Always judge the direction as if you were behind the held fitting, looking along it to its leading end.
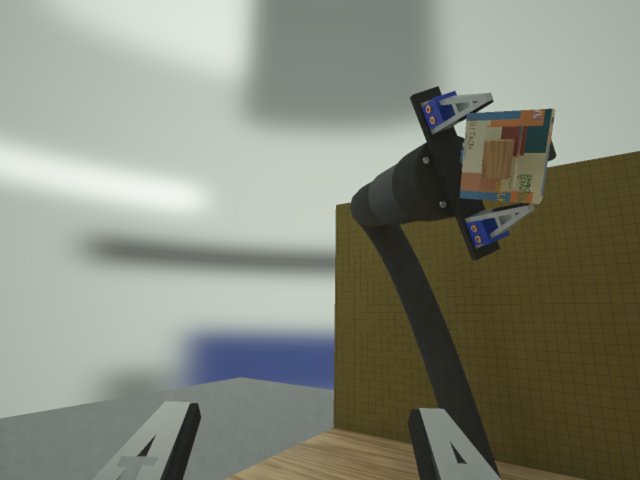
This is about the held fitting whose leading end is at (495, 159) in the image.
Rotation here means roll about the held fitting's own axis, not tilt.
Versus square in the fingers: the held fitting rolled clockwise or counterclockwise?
counterclockwise
